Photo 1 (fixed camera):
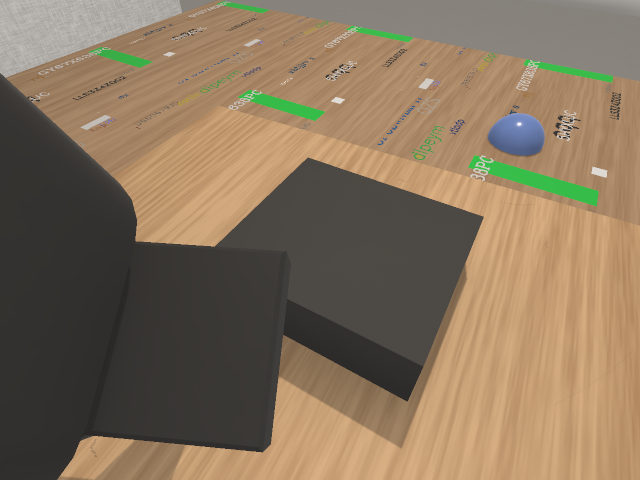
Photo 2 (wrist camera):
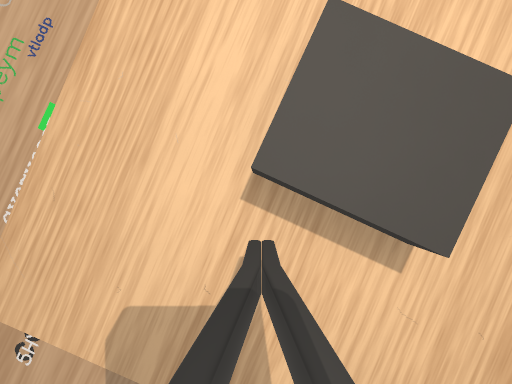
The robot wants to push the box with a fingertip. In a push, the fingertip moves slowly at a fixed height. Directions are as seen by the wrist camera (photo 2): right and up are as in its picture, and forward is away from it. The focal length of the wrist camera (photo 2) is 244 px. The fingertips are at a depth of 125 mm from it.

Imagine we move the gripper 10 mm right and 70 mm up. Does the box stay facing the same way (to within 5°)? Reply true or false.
false

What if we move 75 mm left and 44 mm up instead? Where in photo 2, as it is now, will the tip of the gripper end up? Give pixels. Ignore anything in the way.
[115, 169]

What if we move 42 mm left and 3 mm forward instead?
[180, 254]

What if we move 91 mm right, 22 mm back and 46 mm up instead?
[478, 159]
